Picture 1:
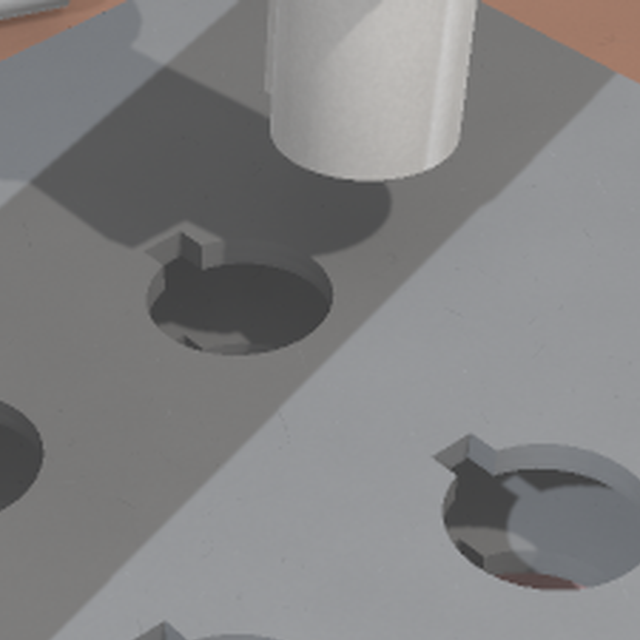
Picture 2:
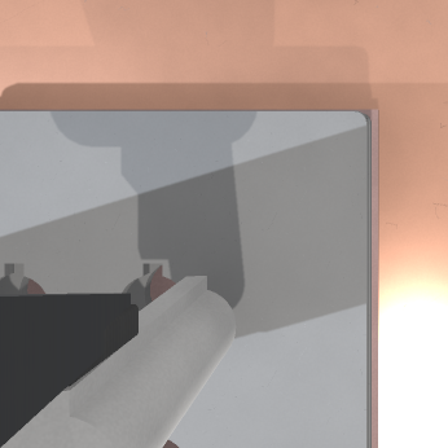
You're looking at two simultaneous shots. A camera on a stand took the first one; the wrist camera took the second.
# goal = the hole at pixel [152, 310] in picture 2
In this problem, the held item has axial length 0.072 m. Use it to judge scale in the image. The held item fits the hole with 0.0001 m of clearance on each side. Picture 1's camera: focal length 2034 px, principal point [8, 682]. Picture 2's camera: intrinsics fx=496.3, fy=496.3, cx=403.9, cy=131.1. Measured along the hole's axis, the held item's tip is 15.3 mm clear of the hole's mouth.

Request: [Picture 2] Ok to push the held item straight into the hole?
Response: No. Tilt the held item's rear end 4 degrees left, pivoting on its leading end. Move the held item 21 mm left. Then slide it straight in.

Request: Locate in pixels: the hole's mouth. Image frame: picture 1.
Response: [239, 295]

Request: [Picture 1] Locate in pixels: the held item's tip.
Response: [364, 130]

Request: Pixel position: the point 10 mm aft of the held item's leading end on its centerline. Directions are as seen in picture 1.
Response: [370, 59]

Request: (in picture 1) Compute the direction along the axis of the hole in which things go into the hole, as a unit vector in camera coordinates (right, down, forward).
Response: [0.09, 0.66, 0.74]

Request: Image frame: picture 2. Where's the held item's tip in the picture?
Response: [196, 327]

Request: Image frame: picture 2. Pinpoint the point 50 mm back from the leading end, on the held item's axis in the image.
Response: [114, 416]

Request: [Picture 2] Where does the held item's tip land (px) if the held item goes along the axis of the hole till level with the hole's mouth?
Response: [215, 310]

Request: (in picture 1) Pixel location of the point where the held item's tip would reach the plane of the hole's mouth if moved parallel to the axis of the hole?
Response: [359, 227]
